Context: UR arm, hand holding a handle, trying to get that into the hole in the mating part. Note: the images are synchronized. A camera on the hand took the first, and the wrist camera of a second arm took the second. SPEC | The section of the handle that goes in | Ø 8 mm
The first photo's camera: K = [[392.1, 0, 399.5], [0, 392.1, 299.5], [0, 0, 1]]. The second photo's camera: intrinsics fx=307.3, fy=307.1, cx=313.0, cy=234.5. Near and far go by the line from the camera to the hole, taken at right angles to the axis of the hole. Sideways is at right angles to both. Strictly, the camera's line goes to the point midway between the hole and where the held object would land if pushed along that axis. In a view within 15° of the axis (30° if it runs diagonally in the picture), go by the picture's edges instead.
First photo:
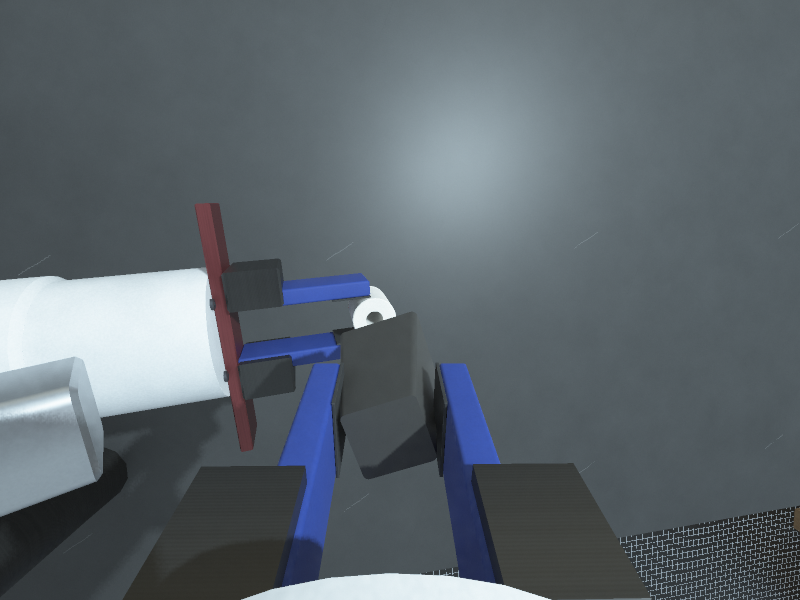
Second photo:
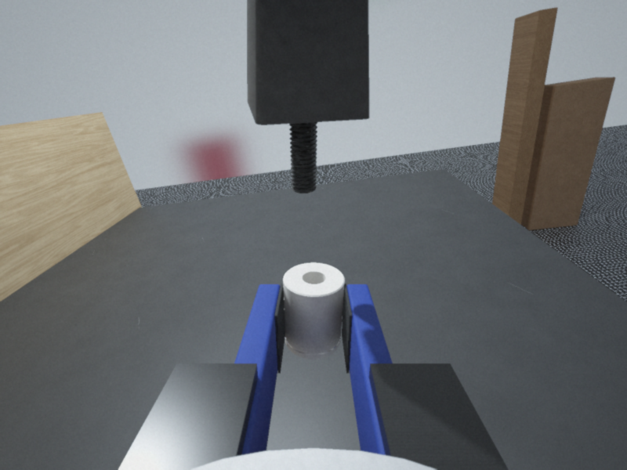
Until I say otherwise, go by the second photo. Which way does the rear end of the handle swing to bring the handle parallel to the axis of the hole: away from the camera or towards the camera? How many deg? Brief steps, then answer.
If it were straight, the handle would be seen about 74° from end-on
It's seen about 64° from end-on
Its rear end leans 74 - 64 = 10° towards the camera, so its tip points away from the camera
Answer: 10° away
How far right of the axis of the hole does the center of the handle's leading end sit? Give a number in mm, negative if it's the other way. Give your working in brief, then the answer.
Tip at (303, 188), hole at (314, 277)
Gap along the axis ≈ 31.6 mm
Pushed straight in, it lands at (303, 274)
Its miss has a component of 10.3 px left
Scale that way ≈ 2.83 px/mm
Offset = 10.3 / 2.83 = 3.6 mm
Answer: -3.6
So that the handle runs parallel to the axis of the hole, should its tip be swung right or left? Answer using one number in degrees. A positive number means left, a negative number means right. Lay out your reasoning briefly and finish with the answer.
Tip at (303, 188)
30 mm back along its center line: (303, 82)
If it were straight, that would be at (304, 81)
The difference has a component of 0.4 px left
At about 3.77 px/mm, that's 0.4 / 3.77 = 0.1 mm
Its rear end leans asin(0.1 / 30) = 0° that way
Answer: 0
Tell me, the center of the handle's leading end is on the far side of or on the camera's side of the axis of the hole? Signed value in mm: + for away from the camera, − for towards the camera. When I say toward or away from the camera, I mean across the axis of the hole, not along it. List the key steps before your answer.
The second photo: tip at (303, 188), hole at (314, 277)
The first photo: tip at (389, 334), hole at (374, 319)
Let g be the gap along the axis, d the offset away from the second photo's camera, and s the offset to the right in the second photo
s ≈ -3.7 mm
In the second photo it looks 27.7 mm out along the axis: 0.84 g + 0.54 d + 0.01 s = 27.7
In the first photo it looks 3.1 mm across the axis (right is positive): 0.95 d - 0.32 s = 3.1
Solving: g = 31.7 mm, d = 2.0 mm
Answer: 2.0
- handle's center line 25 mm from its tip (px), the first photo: (389, 359)
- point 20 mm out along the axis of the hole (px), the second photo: (314, 224)
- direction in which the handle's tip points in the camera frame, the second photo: [-0.01, 0.82, 0.57]
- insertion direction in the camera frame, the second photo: [-0.01, 0.91, 0.42]
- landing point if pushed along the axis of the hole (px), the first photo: (378, 312)
